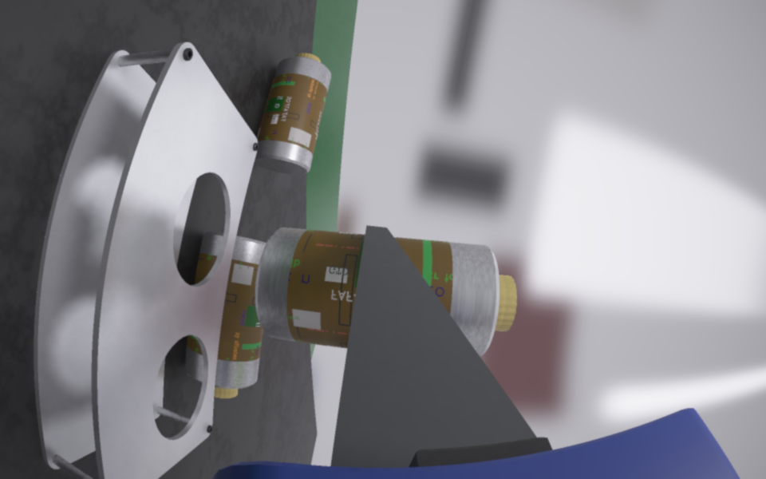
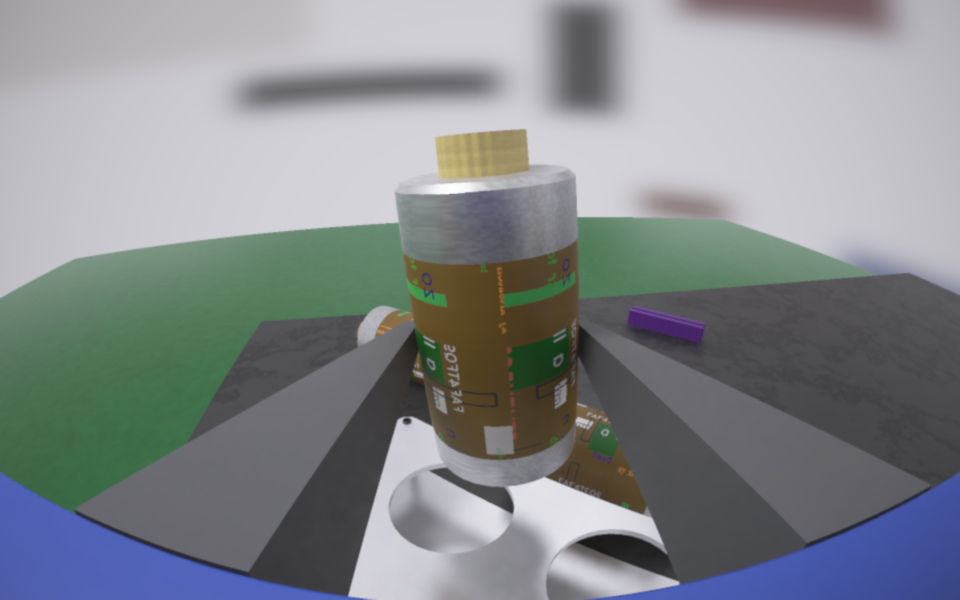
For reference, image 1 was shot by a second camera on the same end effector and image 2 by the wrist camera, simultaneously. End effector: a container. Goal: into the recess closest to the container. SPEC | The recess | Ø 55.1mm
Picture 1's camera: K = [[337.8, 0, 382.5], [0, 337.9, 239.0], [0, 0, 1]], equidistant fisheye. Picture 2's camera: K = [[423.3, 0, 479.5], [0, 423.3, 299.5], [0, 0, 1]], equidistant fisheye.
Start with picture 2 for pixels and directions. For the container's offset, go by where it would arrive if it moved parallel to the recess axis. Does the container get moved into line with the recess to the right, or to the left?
left
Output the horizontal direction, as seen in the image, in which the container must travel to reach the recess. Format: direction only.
left
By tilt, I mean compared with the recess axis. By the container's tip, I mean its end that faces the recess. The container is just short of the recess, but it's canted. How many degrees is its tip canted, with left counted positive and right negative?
-5.1°
